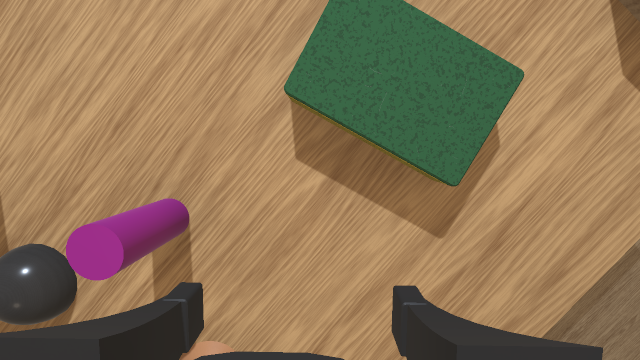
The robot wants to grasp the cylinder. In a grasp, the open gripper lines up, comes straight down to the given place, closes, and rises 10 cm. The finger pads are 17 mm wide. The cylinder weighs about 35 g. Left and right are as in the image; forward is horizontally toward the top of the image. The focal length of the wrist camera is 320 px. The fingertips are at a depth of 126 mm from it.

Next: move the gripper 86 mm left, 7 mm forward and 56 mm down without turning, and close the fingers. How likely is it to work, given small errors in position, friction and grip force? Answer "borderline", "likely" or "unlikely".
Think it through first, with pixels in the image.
Open fingertips: (89, 245) and (219, 246)
Their height above the table: 35 mm
Way in: clear.
The fingers overlap it by 36 mm from their tips.
Width at the pads: 26 mm
Once gripped, the pads press on it head-on.
Weight: about 35 g
Center of mass: (139, 231), 8 mm horizontally from the middle of where it's gripped
The pads can hold that.
Answer: likely

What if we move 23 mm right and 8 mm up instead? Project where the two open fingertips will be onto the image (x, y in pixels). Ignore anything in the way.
(257, 316) and (459, 319)

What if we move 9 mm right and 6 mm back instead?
(225, 320) and (413, 323)

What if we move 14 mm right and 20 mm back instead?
(239, 352) and (425, 356)
